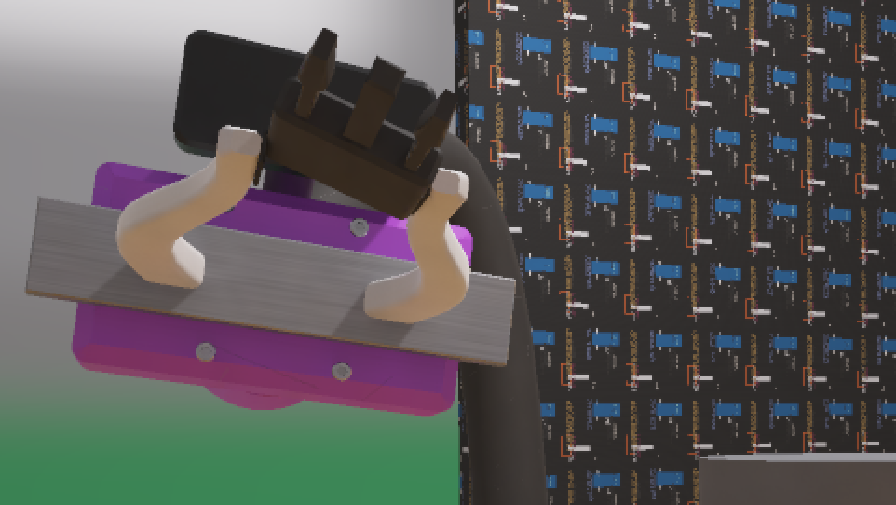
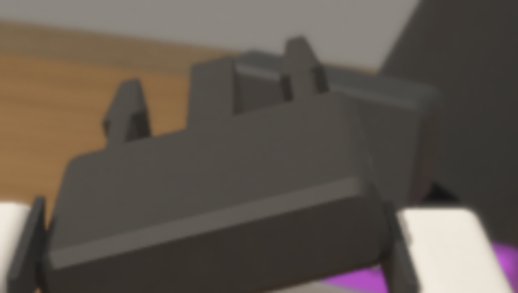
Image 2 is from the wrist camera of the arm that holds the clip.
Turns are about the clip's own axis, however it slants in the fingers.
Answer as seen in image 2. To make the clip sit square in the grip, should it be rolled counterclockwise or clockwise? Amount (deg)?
clockwise, 15.7 degrees

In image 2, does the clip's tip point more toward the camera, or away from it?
away

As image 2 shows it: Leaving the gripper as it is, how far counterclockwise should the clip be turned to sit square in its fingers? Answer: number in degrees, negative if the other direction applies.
-15.7

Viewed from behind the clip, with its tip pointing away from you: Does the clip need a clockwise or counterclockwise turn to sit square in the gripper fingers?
clockwise
